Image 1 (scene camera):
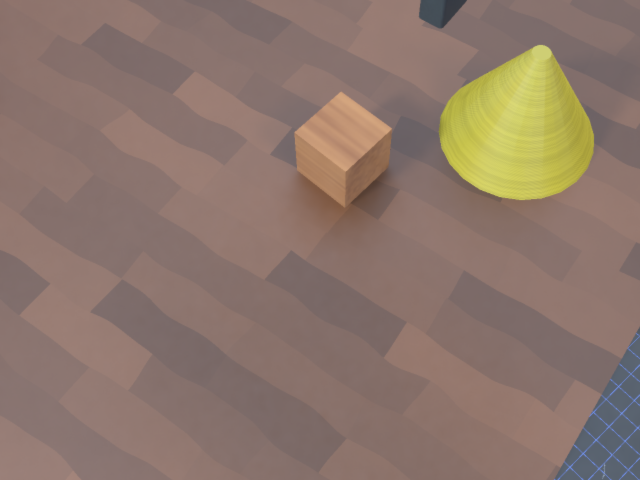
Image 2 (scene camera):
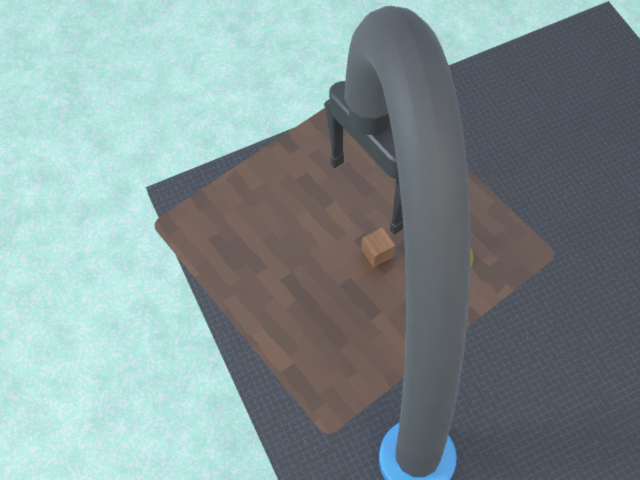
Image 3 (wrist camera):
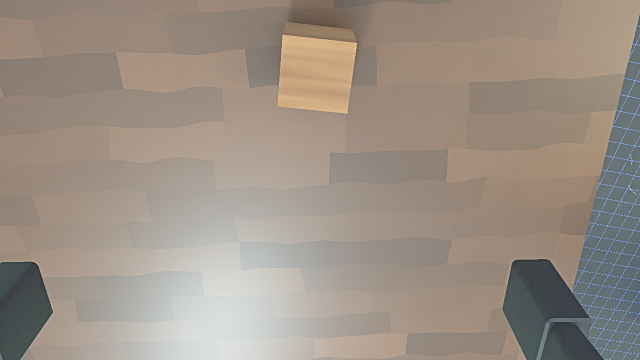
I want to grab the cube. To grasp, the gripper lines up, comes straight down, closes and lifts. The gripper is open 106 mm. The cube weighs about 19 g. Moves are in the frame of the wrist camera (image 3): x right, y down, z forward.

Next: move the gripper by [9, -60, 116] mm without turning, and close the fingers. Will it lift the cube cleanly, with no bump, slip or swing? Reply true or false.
true

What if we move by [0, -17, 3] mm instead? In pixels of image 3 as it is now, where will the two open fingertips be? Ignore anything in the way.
[54, 212] and [501, 210]

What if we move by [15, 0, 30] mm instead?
[155, 265] and [520, 263]

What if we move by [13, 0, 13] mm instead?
[123, 276] and [536, 274]
